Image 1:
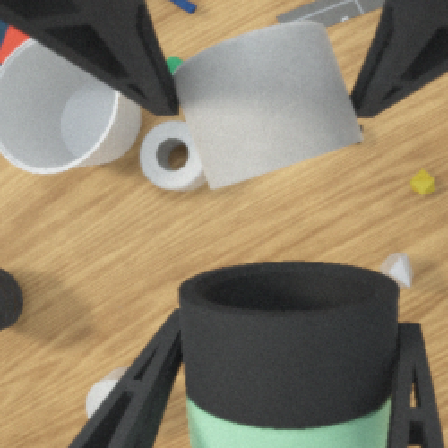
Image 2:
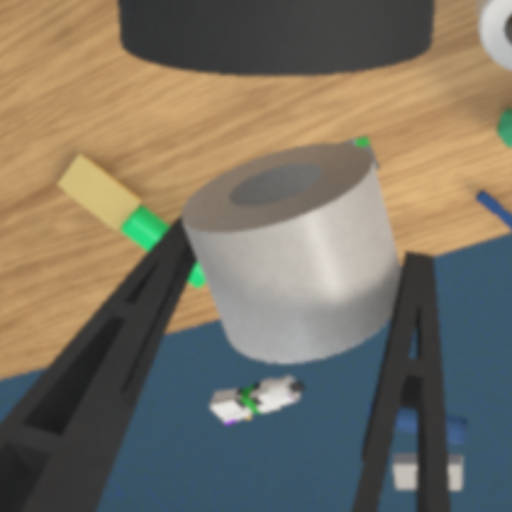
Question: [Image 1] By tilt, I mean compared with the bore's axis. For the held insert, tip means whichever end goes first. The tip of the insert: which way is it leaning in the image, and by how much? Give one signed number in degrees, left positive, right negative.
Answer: -17°
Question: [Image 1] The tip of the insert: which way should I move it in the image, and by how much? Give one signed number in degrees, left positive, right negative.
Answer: 17°
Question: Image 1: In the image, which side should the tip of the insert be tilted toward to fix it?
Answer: Left
